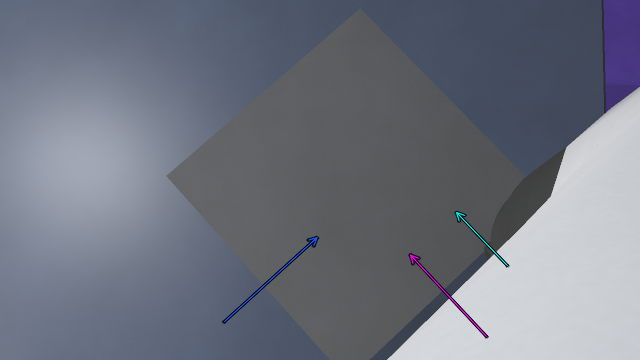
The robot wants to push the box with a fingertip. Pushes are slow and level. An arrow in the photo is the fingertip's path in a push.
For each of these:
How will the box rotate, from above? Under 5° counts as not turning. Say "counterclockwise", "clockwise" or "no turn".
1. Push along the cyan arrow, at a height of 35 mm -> counterclockwise
